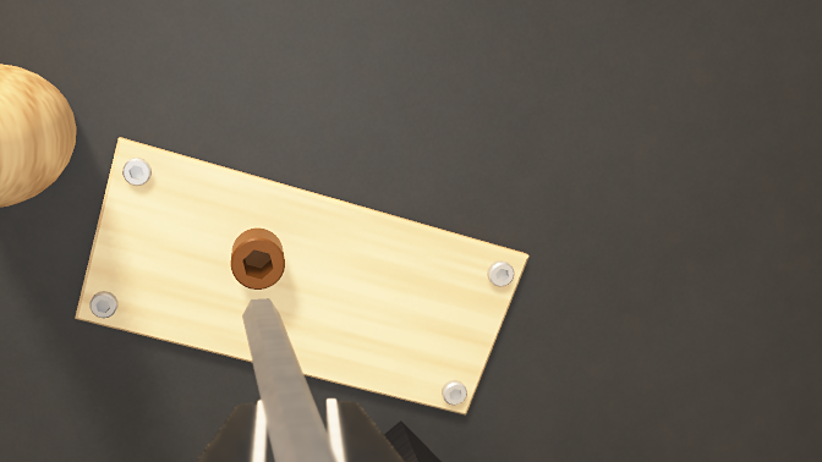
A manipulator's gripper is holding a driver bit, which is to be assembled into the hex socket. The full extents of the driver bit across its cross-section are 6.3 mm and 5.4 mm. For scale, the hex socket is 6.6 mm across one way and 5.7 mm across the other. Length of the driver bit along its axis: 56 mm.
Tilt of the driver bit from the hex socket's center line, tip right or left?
Left
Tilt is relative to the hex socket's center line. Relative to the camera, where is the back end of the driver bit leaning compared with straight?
Toward the camera
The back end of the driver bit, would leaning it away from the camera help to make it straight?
Yes
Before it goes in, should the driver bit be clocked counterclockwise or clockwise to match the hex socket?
clockwise
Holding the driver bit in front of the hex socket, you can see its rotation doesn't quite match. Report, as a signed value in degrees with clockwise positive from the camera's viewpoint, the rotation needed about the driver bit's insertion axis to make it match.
+18 degrees
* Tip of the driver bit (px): x=260, y=313
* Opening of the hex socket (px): x=258, y=264
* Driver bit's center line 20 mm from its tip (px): x=275, y=361
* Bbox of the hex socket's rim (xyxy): [243, 250, 273, 278]
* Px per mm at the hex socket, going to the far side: 4.6
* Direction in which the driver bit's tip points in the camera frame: [-0.16, -0.22, 0.96]
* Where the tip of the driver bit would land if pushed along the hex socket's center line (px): x=258, y=264
